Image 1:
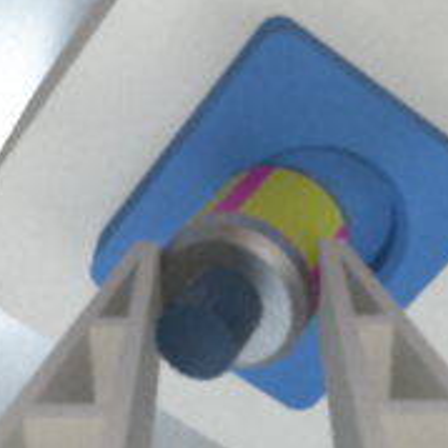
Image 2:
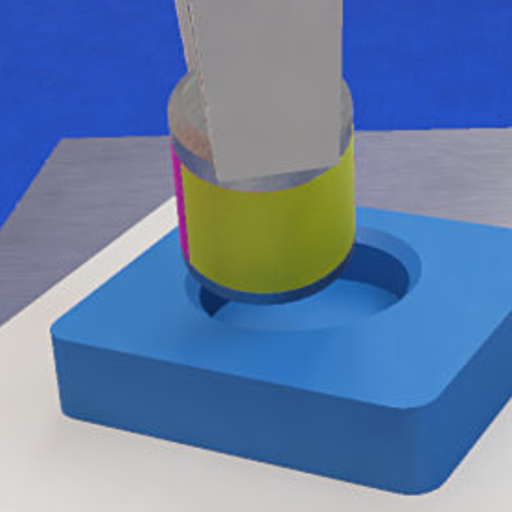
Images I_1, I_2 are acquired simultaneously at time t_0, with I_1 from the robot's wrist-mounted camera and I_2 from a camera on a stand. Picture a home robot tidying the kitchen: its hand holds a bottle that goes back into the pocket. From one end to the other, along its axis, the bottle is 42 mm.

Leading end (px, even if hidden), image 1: (284, 225)
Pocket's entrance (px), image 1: (313, 234)
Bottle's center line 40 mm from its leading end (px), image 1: (199, 336)
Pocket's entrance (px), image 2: (302, 273)
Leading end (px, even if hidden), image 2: (268, 249)
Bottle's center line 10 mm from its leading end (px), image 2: (265, 200)
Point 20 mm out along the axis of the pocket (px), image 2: (290, 150)
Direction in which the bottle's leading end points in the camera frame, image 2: [0.05, 0.81, 0.58]
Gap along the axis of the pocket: 7.5 mm
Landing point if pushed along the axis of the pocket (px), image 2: (273, 295)
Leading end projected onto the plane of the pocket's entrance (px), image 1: (282, 208)

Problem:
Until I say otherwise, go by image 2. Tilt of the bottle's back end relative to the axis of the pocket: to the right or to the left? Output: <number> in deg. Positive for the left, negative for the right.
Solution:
-1.9

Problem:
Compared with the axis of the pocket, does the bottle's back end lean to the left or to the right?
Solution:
Right

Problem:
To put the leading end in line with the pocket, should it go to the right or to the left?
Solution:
Right

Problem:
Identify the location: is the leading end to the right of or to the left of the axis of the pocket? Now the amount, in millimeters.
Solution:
Left, 4.7 mm

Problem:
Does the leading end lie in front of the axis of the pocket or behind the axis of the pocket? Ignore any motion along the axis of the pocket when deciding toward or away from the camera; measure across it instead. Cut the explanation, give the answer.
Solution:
In front

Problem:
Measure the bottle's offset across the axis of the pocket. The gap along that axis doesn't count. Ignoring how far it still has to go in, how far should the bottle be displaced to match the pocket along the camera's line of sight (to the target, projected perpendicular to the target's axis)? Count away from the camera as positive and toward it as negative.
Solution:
+6.3 mm

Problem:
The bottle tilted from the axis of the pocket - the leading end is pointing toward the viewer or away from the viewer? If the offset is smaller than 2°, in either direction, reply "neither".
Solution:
Away

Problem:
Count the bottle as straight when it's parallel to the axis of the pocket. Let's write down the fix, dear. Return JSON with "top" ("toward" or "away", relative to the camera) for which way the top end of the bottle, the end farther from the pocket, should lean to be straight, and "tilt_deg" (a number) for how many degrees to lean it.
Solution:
{"top": "away", "tilt_deg": 20.6}
